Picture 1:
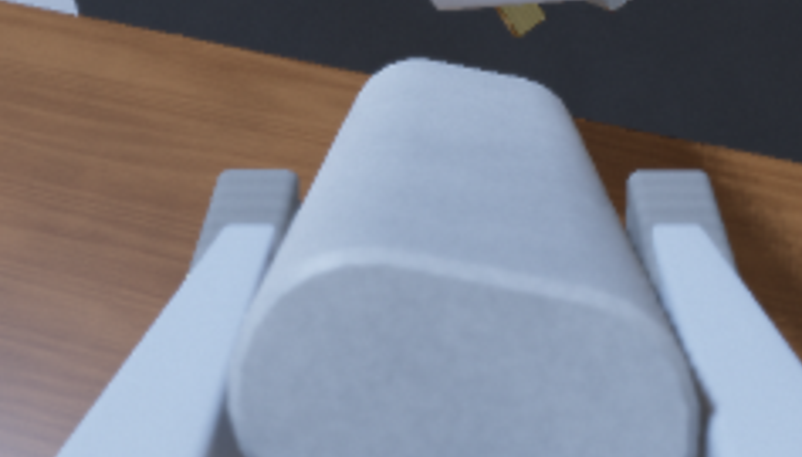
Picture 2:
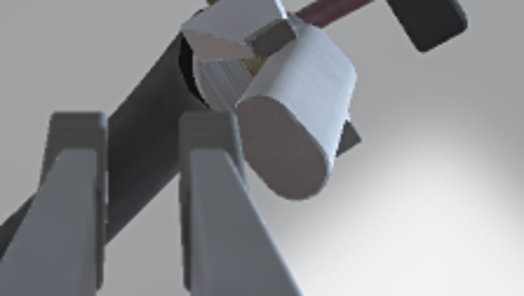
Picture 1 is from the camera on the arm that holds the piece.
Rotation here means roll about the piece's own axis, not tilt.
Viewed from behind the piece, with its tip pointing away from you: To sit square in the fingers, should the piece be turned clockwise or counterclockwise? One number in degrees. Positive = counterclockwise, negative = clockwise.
11
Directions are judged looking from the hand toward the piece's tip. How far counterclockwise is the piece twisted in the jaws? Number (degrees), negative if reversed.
-11
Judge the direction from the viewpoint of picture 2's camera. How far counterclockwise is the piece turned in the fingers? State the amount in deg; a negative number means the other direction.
11
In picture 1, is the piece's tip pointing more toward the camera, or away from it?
Away
